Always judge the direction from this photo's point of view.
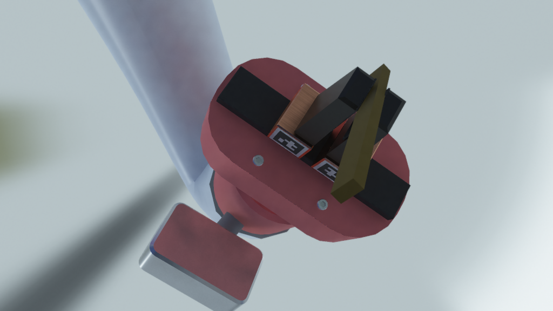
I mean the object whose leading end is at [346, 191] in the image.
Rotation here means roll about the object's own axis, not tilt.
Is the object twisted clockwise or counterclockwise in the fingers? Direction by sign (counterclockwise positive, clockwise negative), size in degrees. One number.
-11
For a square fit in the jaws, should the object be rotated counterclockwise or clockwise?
Counterclockwise
